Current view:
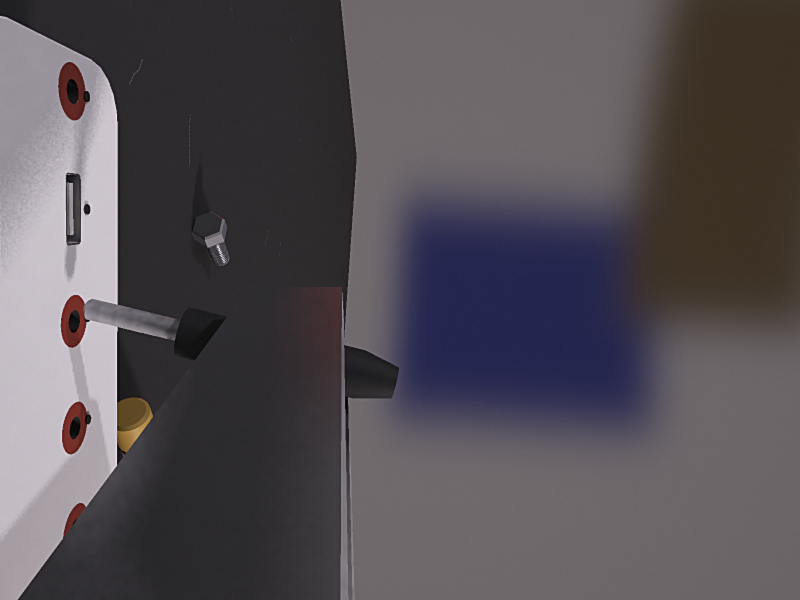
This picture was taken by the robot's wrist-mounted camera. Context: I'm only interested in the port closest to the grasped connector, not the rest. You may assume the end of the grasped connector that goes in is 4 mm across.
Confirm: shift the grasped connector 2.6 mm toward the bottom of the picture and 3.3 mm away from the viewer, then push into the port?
Not yet. Tilt the grasped connector's tail end 10° toward the top of the picture and 4° toward the viewer, pivoting on its tip. Then make that move, and push it straight in.
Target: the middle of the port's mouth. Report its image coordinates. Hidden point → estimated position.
(74, 321)
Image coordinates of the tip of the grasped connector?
(86, 308)
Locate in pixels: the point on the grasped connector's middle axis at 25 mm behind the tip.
(220, 340)
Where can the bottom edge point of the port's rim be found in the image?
(73, 332)
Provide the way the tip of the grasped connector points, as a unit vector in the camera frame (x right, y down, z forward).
[-0.97, -0.24, -0.08]
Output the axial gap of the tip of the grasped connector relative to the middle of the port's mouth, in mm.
3.6
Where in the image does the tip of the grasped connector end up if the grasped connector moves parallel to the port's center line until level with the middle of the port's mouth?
(66, 307)
